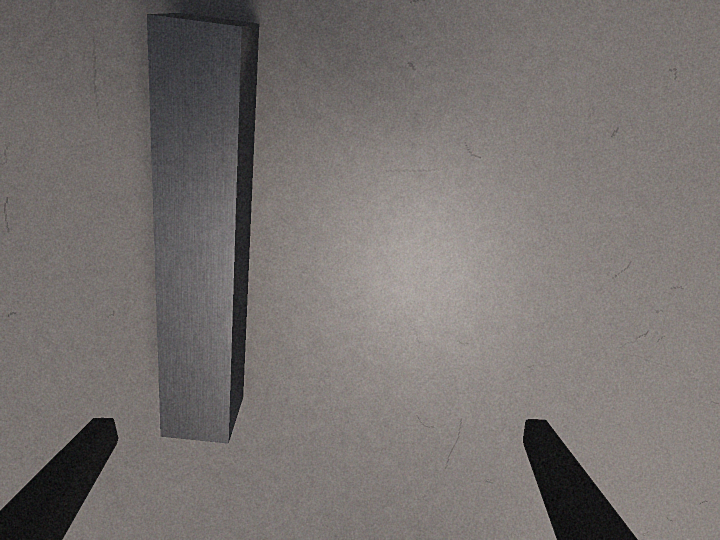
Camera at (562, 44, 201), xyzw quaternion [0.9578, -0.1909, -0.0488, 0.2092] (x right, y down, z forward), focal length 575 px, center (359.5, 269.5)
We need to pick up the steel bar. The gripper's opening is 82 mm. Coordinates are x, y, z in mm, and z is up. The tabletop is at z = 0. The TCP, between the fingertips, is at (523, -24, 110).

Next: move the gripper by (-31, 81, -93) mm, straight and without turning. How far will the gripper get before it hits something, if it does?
All the way
